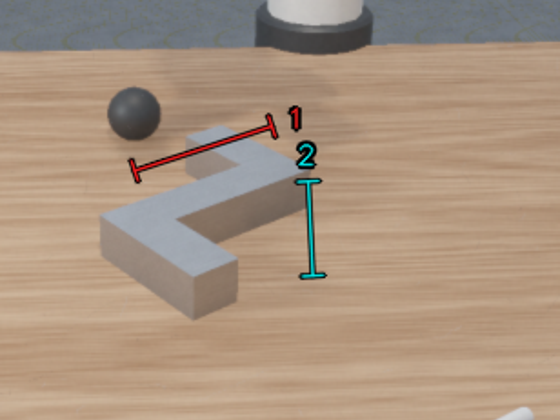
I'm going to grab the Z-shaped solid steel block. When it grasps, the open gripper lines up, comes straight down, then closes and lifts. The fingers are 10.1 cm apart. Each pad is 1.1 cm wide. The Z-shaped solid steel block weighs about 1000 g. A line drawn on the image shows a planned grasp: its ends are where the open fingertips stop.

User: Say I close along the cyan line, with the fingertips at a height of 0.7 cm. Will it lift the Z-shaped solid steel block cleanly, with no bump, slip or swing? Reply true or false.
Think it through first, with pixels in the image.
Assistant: Open fingertips: (312, 275) and (308, 181)
Way in: clear.
The fingers overlap it by 1.6 cm from their tips.
They only catch its edge, so the first finger pushes it aside.
Answer: false
